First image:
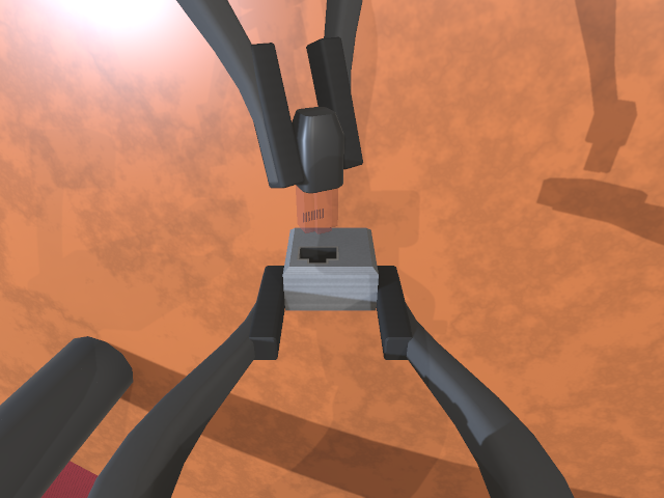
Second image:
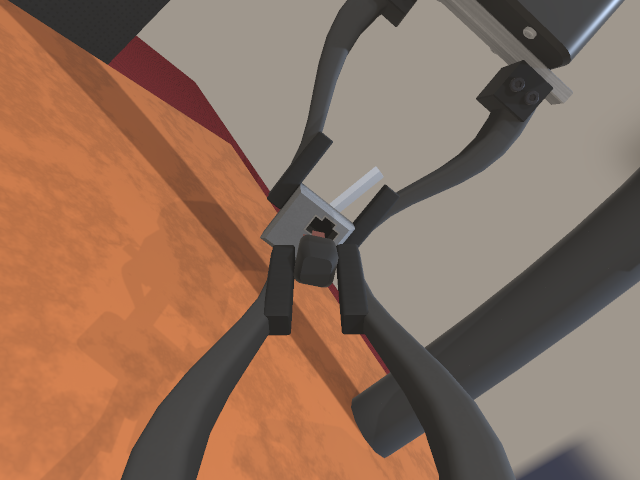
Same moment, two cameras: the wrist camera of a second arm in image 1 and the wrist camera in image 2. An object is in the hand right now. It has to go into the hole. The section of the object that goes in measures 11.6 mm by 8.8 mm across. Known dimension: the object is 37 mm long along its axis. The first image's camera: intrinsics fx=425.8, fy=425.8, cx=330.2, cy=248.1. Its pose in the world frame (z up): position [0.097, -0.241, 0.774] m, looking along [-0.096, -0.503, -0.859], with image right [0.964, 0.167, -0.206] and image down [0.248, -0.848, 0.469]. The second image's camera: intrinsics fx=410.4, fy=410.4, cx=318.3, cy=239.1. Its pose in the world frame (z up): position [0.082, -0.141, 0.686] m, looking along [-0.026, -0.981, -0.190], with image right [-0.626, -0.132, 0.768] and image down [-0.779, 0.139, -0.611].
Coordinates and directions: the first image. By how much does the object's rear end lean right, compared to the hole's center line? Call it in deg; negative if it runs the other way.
0

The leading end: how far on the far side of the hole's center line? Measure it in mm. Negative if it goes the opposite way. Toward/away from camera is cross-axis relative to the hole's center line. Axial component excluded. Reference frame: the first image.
5

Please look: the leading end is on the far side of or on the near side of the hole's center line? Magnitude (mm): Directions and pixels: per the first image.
5 mm to the far side

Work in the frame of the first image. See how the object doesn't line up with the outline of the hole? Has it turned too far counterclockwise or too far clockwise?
counterclockwise

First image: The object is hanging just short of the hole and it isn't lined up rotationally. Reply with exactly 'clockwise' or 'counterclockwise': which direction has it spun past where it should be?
counterclockwise
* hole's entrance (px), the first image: (318, 253)
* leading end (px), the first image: (317, 225)
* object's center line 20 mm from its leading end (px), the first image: (316, 167)
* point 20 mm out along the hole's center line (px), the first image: (317, 197)
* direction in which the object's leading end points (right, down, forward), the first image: [0.00, 0.85, 0.53]
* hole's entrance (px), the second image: (321, 231)
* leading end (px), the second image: (315, 244)
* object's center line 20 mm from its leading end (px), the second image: (315, 257)
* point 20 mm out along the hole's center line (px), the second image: (322, 242)
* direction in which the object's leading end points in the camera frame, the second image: [-0.01, -0.23, 0.97]
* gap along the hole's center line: 8 mm
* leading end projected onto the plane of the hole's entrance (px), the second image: (315, 240)
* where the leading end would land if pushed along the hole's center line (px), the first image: (317, 245)
